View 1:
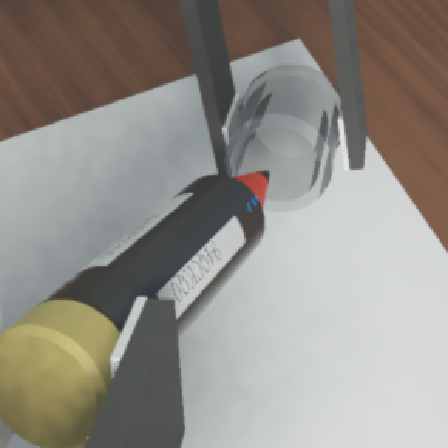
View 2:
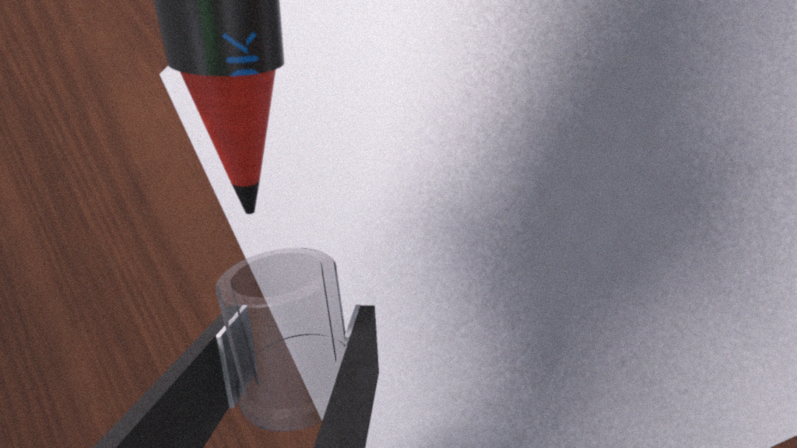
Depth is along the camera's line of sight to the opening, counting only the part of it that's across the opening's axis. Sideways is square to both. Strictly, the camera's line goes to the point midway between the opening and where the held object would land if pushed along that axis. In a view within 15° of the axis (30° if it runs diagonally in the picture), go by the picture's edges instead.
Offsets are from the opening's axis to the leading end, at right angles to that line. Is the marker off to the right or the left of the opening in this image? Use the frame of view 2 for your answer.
The left
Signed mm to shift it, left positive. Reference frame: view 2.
-3 mm
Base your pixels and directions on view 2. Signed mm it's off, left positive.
3 mm
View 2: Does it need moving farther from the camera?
Yes.
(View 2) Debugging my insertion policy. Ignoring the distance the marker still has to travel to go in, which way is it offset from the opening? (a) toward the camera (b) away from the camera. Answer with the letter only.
a
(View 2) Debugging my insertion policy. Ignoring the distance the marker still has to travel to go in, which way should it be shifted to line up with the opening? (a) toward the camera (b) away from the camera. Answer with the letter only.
b
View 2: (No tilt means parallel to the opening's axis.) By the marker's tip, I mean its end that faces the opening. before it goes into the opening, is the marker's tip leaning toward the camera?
no
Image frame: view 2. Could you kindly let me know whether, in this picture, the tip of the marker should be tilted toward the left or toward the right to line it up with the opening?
The tip should be tilted toward the right.
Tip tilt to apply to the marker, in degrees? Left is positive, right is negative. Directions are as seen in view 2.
-3°
